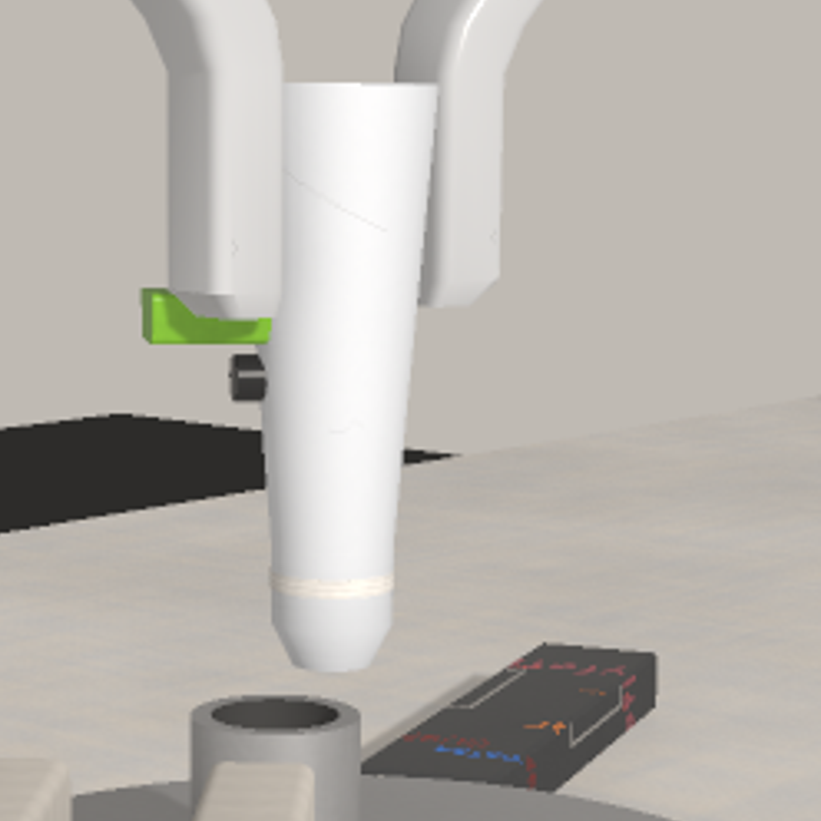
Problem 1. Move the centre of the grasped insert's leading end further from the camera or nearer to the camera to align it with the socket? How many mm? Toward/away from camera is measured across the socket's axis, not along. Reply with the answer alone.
9 mm nearer

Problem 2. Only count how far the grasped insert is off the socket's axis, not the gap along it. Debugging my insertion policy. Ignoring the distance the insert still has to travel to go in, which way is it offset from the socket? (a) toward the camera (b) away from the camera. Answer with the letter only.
b
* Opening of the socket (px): (275, 714)
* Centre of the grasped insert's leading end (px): (331, 663)
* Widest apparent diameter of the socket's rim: 129 px
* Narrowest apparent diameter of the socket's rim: 31 px
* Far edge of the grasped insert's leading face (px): (330, 654)
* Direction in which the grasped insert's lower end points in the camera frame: [-0.01, 0.96, 0.26]
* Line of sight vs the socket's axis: 76°
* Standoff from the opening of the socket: 2 mm
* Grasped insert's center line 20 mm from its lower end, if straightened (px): (333, 418)
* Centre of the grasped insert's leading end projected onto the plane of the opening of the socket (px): (331, 687)
